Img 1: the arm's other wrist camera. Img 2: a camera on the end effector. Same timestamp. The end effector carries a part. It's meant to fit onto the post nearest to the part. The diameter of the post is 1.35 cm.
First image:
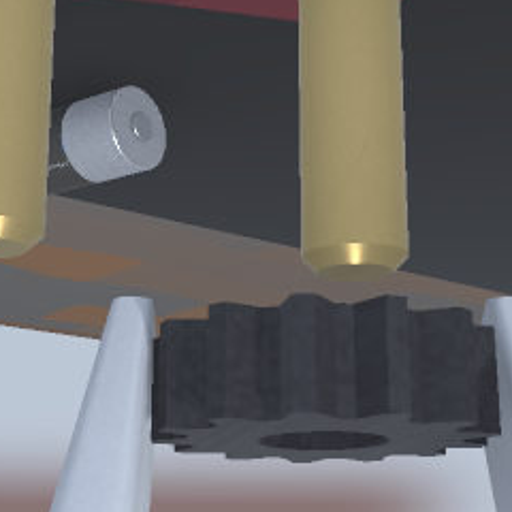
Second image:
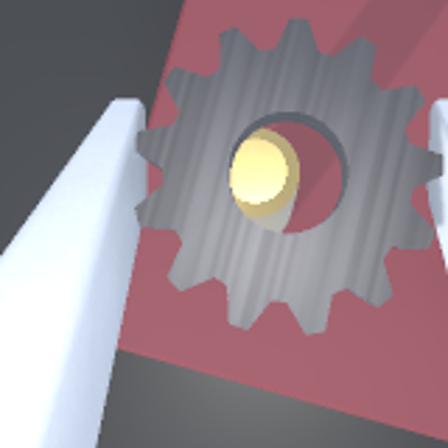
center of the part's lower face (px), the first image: [321, 339]
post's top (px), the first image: [355, 272]
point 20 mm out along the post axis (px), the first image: [358, 432]
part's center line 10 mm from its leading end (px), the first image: [323, 420]
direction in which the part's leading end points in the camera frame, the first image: [0.00, -0.96, 0.27]
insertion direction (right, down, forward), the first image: [0.00, -0.97, 0.23]
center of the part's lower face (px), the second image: [286, 177]
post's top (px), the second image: [255, 170]
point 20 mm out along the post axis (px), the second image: [253, 152]
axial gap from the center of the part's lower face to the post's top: 8.9 mm
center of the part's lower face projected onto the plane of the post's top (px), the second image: [285, 184]
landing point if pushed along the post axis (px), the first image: [320, 268]

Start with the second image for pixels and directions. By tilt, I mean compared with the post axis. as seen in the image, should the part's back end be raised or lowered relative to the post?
it should be raised.

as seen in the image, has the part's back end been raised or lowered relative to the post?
it's been lowered.

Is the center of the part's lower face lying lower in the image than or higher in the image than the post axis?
lower

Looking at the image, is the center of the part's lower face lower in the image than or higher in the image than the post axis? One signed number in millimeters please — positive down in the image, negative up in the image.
2.1

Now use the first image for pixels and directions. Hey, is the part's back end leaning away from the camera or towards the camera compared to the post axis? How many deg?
towards, 2.6°

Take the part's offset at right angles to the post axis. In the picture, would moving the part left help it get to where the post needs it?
No

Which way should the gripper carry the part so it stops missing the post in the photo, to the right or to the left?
It should carry it to the right.
